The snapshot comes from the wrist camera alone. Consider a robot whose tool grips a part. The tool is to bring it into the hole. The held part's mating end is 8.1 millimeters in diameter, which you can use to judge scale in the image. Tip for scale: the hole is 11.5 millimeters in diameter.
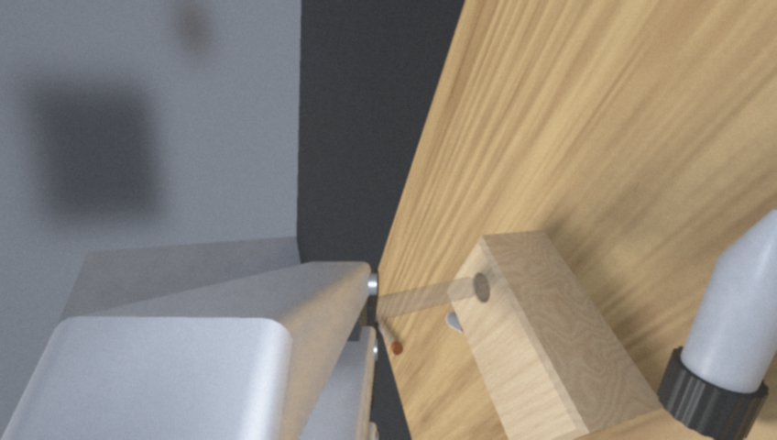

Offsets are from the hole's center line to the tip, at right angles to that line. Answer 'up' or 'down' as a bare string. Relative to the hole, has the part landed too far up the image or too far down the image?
up
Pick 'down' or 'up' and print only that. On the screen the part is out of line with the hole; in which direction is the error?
up
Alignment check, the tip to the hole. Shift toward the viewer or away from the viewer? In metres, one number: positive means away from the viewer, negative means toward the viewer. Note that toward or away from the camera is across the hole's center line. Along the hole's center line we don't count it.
-0.0026
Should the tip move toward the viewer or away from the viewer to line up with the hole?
toward
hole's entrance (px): (480, 287)
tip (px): (476, 285)
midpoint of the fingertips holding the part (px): (360, 308)
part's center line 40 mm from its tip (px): (386, 306)
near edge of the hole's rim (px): (488, 286)
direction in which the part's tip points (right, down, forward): [0.90, -0.11, 0.43]
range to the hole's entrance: 15.0 cm
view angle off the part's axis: 53 degrees
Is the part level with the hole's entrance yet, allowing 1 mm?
yes
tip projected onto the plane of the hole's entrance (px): (476, 285)
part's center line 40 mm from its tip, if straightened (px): (382, 298)
